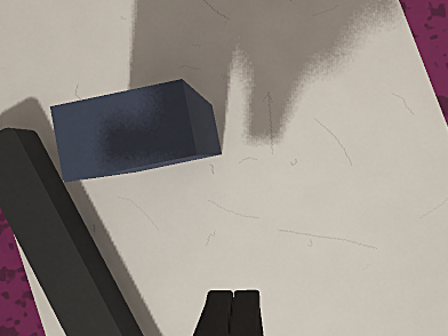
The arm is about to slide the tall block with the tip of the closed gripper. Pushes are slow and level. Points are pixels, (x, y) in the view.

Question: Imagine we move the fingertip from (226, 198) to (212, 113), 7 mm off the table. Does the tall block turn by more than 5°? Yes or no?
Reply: Yes
